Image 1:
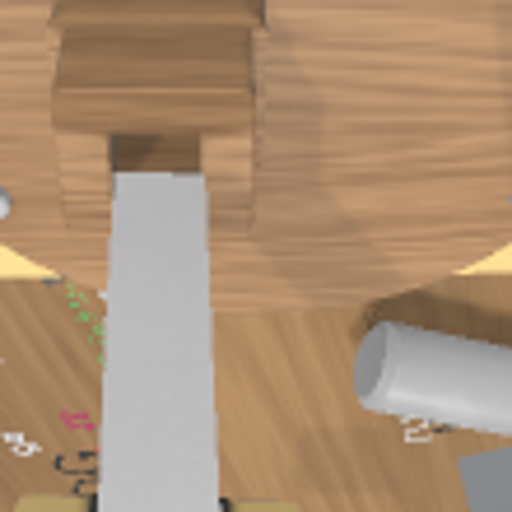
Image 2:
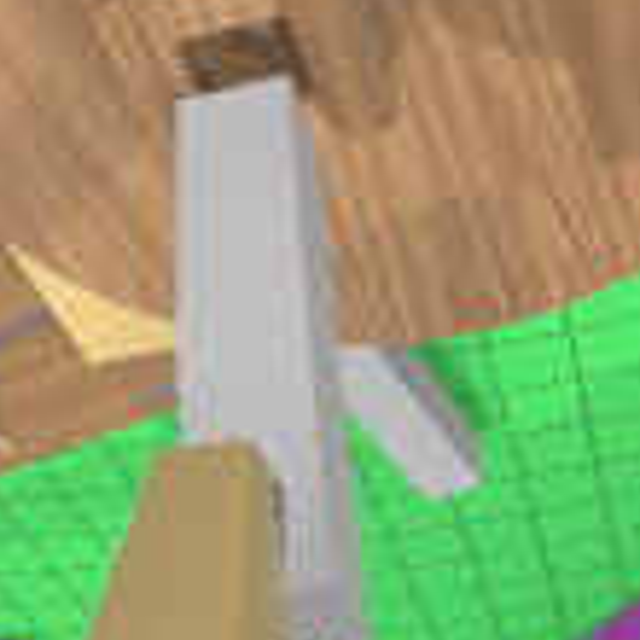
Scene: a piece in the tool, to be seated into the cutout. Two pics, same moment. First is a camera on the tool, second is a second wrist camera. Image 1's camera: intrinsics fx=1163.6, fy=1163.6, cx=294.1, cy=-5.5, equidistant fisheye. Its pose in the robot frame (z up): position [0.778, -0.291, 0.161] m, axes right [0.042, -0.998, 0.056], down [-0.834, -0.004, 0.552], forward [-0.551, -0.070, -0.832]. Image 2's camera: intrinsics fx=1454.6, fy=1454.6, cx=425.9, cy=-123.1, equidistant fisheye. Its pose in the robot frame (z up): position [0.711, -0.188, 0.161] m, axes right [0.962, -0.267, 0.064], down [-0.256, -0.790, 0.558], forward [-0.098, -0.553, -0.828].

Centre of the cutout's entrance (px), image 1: (155, 168)
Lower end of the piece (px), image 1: (159, 207)
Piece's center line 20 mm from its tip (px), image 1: (158, 319)
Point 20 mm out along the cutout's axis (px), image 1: (149, 278)
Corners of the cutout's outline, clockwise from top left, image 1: (108, 134), (199, 134), (200, 200), (113, 200)
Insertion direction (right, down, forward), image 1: [-0.06, -0.55, 0.83]
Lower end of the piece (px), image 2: (250, 126)
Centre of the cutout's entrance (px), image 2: (248, 72)
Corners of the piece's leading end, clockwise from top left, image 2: (178, 100), (288, 74), (319, 151), (214, 176)
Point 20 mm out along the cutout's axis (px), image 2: (243, 210)
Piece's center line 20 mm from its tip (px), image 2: (257, 276)
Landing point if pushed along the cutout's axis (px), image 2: (252, 77)
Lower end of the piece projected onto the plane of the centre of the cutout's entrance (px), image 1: (161, 168)

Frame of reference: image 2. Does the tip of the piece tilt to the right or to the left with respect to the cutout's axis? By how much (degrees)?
Left, 3.3°

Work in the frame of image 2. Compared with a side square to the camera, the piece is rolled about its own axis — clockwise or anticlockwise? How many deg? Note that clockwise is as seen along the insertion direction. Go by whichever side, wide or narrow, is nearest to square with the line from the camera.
Anticlockwise, 15.6°

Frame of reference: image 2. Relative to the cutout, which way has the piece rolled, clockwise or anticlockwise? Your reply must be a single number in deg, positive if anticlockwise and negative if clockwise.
-2.6

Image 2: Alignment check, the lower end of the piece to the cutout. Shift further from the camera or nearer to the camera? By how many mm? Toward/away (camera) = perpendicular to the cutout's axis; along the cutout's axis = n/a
Nearer, 1 mm

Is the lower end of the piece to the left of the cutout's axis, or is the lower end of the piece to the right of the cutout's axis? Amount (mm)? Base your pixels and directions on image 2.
0 mm
